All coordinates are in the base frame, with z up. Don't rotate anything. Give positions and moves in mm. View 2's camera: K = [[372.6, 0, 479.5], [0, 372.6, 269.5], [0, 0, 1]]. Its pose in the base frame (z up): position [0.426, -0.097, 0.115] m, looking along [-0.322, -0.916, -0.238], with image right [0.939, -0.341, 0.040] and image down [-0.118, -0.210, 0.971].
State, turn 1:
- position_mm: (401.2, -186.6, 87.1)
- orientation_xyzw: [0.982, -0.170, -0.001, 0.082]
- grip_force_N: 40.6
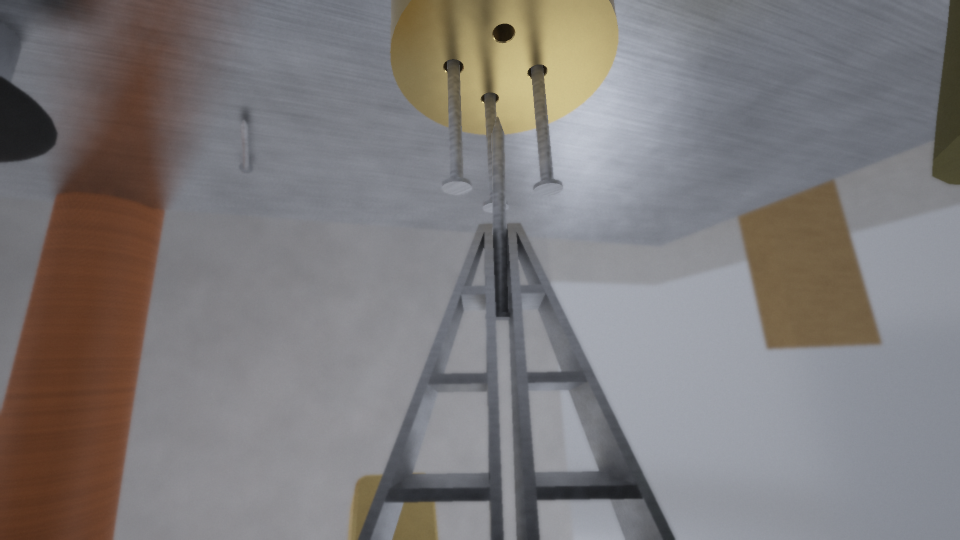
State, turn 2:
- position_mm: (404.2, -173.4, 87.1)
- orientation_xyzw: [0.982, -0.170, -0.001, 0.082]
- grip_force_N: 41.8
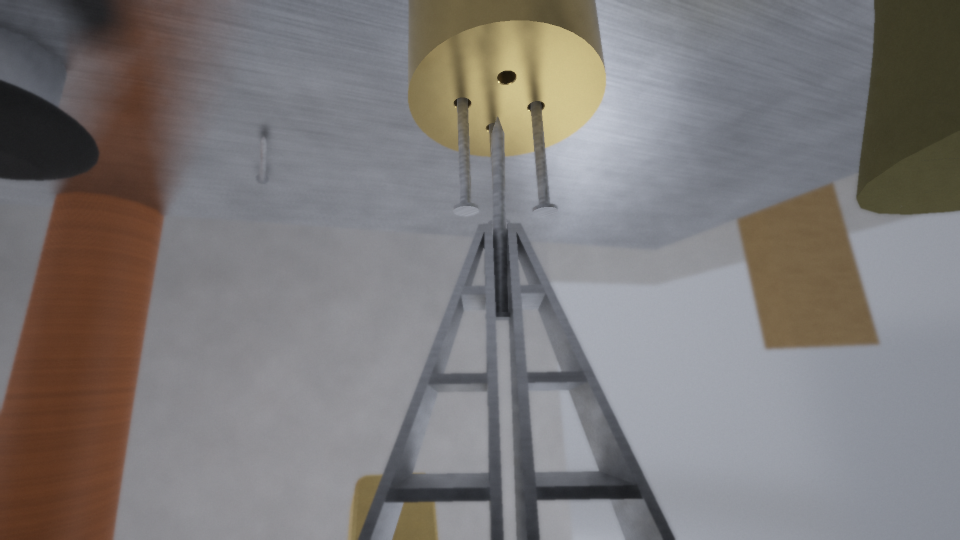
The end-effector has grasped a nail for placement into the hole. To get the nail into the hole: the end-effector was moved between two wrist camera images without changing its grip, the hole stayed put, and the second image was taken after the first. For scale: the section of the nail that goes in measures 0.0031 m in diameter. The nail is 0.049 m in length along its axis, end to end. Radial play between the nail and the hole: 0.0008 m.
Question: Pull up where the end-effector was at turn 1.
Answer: (401.2, -186.6, 87.1)

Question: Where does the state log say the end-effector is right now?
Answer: (404.2, -173.4, 87.1)

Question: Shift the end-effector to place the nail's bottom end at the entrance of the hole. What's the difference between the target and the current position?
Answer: (2.3, -2.6, -12.7)
